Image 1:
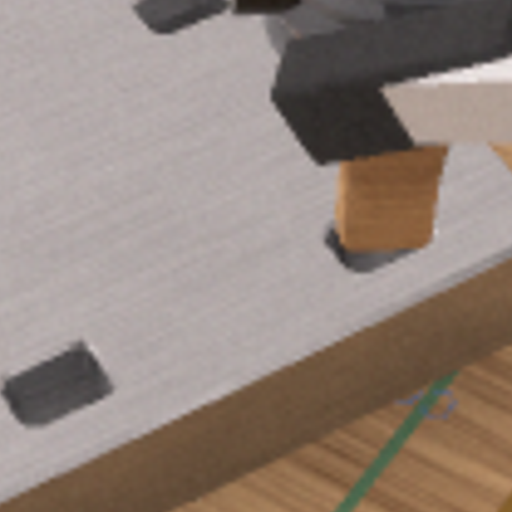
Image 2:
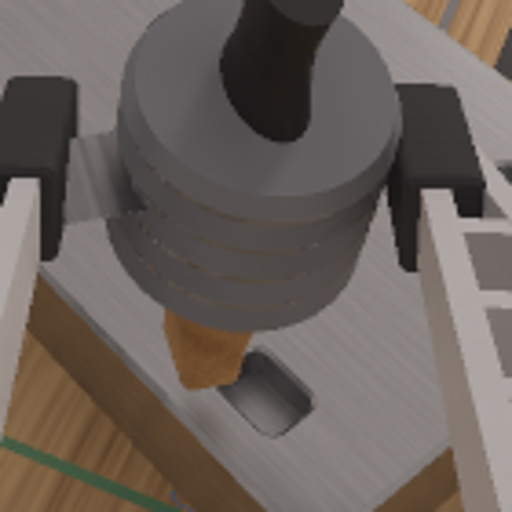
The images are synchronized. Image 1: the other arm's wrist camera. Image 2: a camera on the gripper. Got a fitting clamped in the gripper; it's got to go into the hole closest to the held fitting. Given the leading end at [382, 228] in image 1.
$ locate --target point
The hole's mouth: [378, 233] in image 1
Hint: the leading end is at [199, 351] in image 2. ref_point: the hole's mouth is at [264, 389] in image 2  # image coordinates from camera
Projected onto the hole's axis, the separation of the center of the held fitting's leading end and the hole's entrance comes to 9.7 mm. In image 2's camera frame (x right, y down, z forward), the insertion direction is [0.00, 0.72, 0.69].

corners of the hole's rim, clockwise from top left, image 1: [320, 230], [399, 194], [436, 236], [356, 274]
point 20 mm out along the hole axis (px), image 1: [380, 99]
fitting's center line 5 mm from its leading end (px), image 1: [386, 192]
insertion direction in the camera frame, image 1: [0.05, 0.61, 0.79]
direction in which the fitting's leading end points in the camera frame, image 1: [-0.03, 0.66, 0.75]
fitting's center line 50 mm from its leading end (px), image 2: [270, 65]
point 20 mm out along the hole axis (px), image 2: [277, 287]
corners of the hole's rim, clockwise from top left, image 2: [211, 377], [257, 343], [318, 401], [271, 438]
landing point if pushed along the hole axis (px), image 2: [195, 399]
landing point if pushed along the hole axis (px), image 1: [381, 290]
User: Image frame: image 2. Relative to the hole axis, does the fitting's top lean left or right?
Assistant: right
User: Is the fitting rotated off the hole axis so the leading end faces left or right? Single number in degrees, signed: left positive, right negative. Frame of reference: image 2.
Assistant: +5
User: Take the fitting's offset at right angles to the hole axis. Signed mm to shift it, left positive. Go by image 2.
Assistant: -7.5 mm
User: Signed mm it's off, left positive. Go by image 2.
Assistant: 7.5 mm
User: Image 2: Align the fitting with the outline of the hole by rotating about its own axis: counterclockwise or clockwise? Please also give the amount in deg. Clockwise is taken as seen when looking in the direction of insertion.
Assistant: counterclockwise, 25°
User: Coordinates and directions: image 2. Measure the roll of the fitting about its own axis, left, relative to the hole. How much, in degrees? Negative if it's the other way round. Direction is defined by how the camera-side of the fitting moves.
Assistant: +25
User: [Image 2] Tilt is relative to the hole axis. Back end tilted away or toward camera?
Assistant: toward
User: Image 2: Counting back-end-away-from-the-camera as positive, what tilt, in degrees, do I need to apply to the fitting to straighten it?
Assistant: 3 degrees
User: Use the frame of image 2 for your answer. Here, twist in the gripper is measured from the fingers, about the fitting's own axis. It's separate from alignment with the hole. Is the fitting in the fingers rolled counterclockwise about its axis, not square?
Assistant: yes
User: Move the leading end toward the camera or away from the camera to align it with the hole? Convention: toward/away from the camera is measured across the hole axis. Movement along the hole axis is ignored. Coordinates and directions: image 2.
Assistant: away
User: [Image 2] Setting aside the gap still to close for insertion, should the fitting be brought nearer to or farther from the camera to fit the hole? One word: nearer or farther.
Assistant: farther
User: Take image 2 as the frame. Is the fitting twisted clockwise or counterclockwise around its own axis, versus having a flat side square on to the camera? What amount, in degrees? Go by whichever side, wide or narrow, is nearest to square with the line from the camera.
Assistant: counterclockwise, 29°
